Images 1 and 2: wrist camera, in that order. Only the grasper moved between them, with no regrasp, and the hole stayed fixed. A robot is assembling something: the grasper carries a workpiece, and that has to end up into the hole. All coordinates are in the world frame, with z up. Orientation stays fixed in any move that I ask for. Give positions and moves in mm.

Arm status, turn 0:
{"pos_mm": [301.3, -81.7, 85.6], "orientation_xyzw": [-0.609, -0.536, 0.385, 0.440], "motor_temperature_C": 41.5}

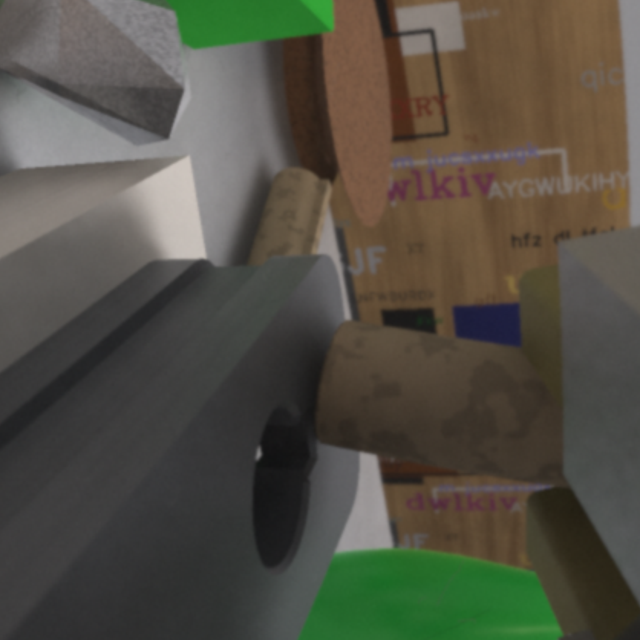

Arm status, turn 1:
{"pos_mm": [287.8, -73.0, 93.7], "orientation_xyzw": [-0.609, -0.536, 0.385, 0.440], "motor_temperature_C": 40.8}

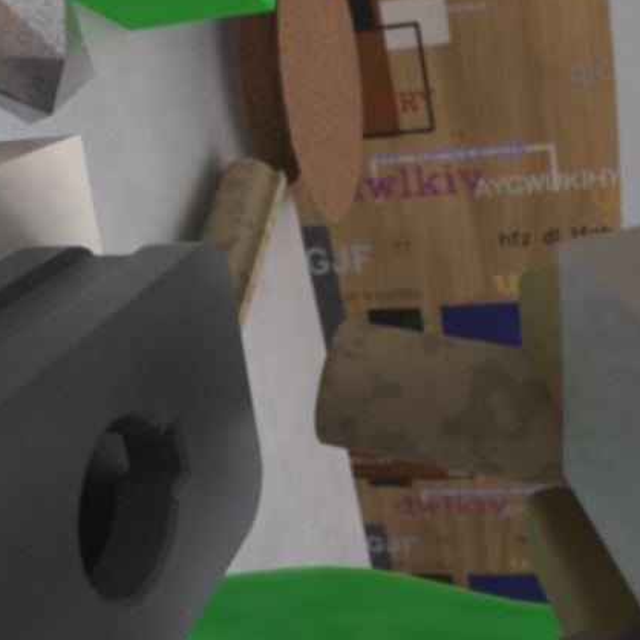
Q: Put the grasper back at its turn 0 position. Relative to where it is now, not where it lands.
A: [13.5, -8.7, -8.1]
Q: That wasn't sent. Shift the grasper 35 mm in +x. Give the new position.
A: [322.8, -73.0, 93.7]
